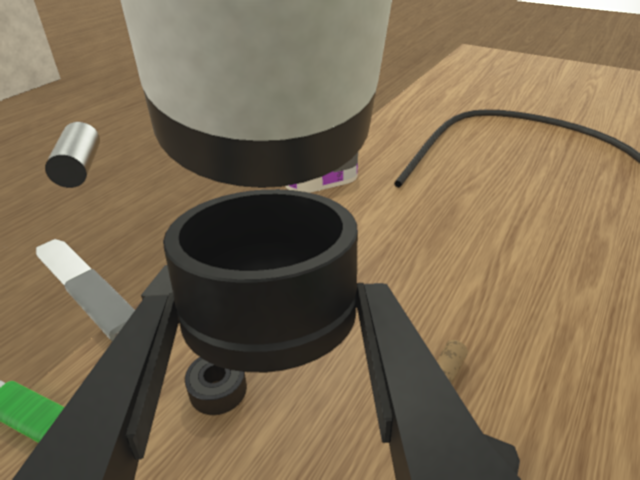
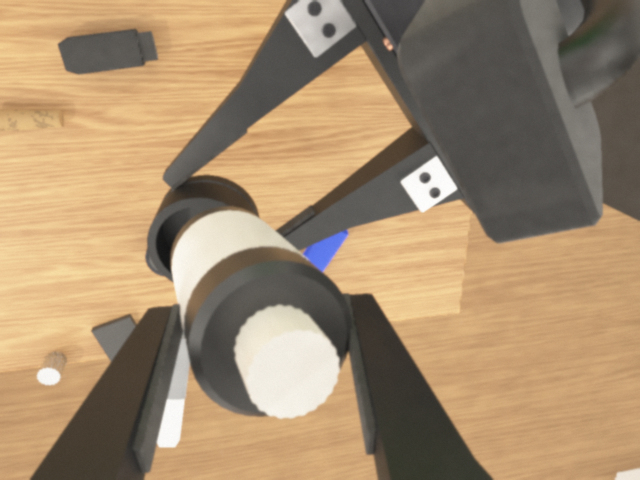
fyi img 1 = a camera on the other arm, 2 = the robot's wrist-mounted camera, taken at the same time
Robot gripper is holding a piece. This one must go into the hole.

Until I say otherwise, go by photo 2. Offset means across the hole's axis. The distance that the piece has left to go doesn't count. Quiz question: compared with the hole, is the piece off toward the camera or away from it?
Toward it

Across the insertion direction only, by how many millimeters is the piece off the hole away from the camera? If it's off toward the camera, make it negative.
-15.3 mm

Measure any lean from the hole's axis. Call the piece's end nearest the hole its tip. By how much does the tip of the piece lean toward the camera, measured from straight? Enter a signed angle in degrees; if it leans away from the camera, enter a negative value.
-19°

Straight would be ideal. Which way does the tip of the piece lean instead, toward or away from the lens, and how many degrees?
Away from the lens, 19°

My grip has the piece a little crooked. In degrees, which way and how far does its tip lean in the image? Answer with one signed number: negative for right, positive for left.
10°

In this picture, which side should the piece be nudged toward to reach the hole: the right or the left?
It should be nudged toward the left.
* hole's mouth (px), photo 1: [261, 226]
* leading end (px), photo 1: [263, 122]
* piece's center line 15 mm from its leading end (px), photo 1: [260, 31]
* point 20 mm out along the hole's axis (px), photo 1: [253, 135]
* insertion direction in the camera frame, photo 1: [0.02, 0.87, 0.49]
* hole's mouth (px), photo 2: [203, 247]
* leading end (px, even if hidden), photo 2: [224, 256]
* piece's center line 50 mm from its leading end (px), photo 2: [258, 314]
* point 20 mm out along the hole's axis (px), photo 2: [195, 277]
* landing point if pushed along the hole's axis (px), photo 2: [231, 217]
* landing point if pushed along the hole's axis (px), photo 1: [275, 268]

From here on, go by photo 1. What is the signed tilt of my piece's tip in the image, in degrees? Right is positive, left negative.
-2°

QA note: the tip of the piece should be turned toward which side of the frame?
Right
